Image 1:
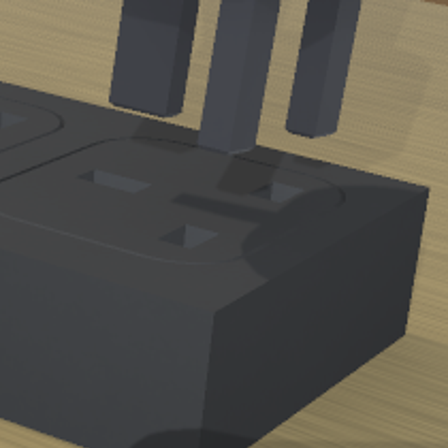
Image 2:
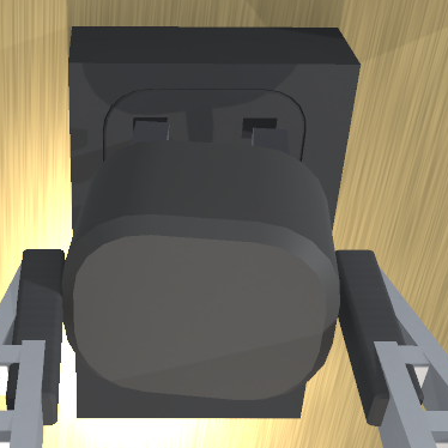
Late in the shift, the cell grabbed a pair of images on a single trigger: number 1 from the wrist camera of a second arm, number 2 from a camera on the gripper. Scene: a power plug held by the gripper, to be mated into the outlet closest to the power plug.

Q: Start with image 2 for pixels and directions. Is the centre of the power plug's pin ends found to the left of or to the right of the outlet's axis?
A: Right
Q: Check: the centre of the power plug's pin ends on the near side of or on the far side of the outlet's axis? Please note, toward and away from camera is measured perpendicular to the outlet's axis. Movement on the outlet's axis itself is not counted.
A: Near side
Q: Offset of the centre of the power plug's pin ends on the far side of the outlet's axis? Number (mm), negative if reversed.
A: -3.4
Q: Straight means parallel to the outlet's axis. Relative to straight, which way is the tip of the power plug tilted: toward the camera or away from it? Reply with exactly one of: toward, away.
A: away
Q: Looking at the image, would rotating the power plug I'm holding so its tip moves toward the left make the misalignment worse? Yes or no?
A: No
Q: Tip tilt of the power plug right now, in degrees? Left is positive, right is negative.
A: -7°
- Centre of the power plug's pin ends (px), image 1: (198, 124)
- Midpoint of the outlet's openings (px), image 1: (165, 194)
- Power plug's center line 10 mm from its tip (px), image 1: (212, 38)
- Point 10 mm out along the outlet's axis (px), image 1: (173, 114)
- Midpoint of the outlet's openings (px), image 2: (201, 169)
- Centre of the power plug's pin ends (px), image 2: (207, 177)
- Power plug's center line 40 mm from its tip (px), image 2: (198, 300)
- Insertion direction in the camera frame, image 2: [-0.01, -0.55, 0.84]
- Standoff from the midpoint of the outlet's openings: 9.5 mm
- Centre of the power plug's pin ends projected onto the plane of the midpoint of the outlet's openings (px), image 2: (203, 154)
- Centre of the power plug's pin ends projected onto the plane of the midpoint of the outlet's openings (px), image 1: (190, 201)
